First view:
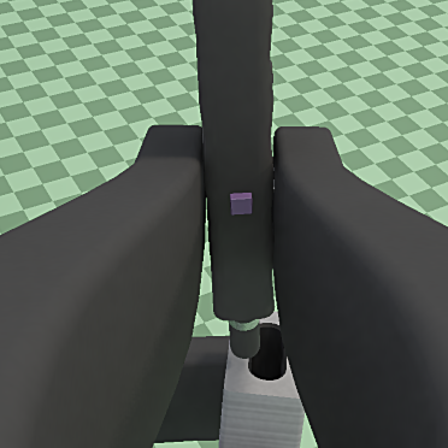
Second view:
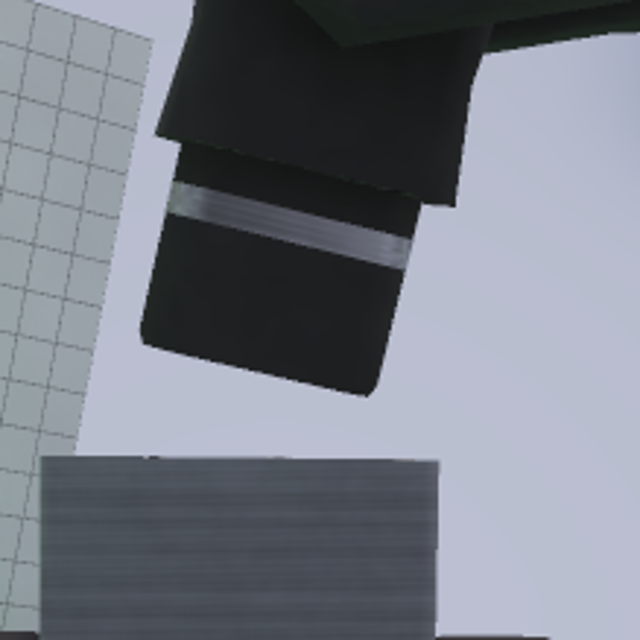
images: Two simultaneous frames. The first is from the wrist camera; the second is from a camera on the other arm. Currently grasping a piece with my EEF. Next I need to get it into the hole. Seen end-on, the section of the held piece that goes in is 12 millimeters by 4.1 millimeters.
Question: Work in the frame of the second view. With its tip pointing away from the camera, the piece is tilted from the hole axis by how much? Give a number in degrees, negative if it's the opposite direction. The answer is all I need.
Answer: 5

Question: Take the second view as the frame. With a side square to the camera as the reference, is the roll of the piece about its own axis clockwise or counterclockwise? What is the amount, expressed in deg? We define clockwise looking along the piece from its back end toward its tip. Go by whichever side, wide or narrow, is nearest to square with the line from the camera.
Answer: 8 degrees counterclockwise

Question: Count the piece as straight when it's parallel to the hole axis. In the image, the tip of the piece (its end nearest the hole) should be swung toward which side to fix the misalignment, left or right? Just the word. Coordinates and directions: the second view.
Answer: right

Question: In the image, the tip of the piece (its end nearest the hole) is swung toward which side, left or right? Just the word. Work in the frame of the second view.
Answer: left

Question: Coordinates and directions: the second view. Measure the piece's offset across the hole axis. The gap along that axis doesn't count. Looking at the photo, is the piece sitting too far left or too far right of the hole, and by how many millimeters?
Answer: Too far right, 0.8 mm

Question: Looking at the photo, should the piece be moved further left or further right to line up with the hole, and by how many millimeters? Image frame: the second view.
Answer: Further left, 0.8 mm

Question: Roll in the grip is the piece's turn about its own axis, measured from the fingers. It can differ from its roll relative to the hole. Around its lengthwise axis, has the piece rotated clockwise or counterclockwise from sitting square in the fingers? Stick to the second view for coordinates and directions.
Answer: Counterclockwise

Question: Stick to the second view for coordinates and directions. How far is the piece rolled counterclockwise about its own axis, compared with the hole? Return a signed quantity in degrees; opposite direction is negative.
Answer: 8

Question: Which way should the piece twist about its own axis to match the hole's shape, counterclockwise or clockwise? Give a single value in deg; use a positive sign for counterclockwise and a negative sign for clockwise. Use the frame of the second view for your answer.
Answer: -8

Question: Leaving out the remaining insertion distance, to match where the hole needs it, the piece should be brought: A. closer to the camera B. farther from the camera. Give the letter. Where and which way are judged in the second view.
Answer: B

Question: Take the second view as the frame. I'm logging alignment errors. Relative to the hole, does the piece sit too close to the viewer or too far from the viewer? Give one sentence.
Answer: It sits too close to the viewer.
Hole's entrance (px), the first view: (268, 350)
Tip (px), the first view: (243, 327)
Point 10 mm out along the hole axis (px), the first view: (274, 293)
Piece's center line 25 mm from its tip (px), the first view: (238, 195)
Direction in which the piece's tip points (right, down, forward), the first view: [0.02, 0.78, 0.63]
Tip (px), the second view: (256, 370)
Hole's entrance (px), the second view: (239, 457)
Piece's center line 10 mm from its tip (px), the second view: (304, 164)
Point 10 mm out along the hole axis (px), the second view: (241, 256)
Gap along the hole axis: 4.2 mm
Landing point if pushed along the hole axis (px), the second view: (255, 457)
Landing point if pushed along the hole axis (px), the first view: (240, 350)

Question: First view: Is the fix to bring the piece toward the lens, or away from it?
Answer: Away from the lens, 0.8 mm.

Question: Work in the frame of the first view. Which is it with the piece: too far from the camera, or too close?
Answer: Too close to the camera, 0.8 mm.

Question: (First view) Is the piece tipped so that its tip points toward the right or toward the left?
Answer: Its tip points toward the right.

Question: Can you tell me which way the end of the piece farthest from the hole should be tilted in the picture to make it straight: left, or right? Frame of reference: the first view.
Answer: Right

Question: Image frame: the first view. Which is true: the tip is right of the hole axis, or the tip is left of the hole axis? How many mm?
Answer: 3.9 mm left

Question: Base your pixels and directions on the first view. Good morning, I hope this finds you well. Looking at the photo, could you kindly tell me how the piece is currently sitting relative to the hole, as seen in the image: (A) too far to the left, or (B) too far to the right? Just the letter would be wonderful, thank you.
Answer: A
